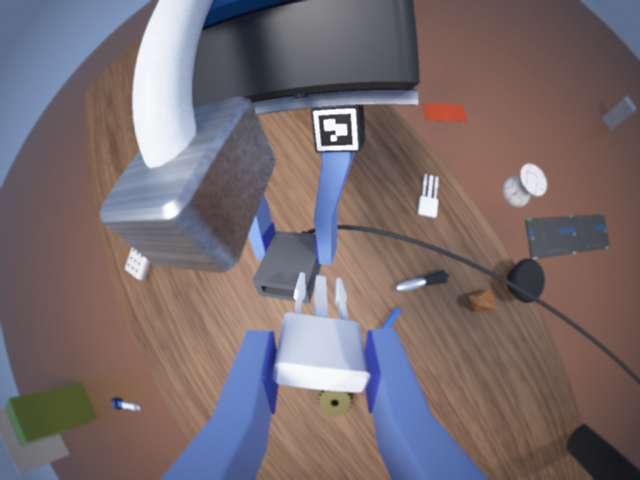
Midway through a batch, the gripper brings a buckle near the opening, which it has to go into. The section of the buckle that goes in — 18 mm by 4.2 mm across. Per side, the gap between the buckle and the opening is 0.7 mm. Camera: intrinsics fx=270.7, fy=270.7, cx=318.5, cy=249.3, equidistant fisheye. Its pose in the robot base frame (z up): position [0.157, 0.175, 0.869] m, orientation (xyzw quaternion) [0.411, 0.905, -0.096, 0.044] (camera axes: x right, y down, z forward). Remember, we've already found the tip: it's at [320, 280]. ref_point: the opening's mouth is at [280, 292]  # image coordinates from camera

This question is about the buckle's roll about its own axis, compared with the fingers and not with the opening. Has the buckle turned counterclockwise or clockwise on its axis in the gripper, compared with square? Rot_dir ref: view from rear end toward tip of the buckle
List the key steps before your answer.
Across its tip, its midline runs from [299, 277] to [340, 283]
Square in the fingers, that would run from [299, 280] to [340, 279]
So it's rolled about 10° clockwise
Answer: clockwise
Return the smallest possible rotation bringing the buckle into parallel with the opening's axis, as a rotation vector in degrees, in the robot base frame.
[-7, 26, -10]
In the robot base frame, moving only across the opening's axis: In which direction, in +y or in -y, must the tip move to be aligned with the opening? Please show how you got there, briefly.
Move right ≈ -14.0 mm, along [-0.37, 0.90, -0.22]
Move away from the camera ≈ 22.4 mm, along [0.64, 0.08, -0.76]
y: -14.0 × 0.9 + 22.4 × 0.08 = -10.8 mm
Answer: -y
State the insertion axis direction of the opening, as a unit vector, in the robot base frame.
[-0.67, -0.43, -0.61]
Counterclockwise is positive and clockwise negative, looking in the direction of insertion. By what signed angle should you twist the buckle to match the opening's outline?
+12°
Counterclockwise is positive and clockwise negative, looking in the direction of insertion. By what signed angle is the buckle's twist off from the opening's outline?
-12°
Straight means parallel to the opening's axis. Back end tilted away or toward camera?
toward
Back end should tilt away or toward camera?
away
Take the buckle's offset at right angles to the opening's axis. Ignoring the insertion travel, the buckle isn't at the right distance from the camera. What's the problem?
It's too close to the camera.
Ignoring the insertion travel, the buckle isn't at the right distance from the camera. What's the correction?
Move it farther from the camera.
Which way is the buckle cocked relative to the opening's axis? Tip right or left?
left
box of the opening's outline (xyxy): [261, 285, 301, 298]
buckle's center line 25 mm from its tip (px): [320, 316]
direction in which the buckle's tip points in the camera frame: [0.00, -0.34, 0.94]
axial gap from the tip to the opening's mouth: 2.9 mm
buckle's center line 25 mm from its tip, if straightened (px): [303, 336]
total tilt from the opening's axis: 29°
